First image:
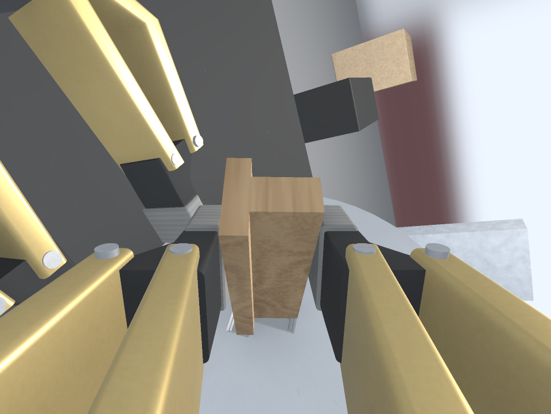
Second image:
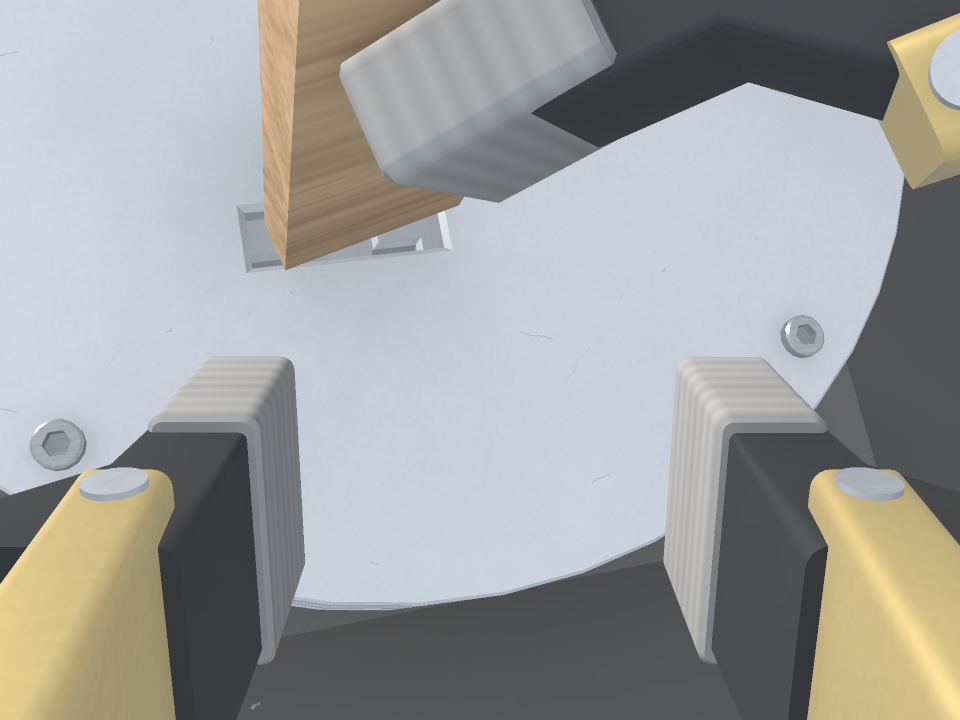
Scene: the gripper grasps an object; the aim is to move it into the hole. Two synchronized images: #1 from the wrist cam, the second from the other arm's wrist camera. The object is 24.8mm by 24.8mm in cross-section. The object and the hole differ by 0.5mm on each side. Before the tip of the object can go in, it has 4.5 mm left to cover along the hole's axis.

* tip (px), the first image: (267, 304)
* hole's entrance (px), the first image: (266, 308)
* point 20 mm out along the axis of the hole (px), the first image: (272, 291)
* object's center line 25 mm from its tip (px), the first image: (268, 279)
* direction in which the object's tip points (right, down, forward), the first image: [-0.02, 0.61, 0.79]
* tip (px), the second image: (337, 152)
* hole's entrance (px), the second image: (336, 167)
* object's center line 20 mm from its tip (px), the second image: (348, 86)
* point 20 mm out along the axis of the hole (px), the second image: (345, 90)
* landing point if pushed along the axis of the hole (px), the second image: (335, 167)
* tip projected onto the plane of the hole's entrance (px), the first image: (266, 308)

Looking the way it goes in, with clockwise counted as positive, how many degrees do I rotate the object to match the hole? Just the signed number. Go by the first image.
+15

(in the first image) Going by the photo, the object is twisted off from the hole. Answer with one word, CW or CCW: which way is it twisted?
CCW
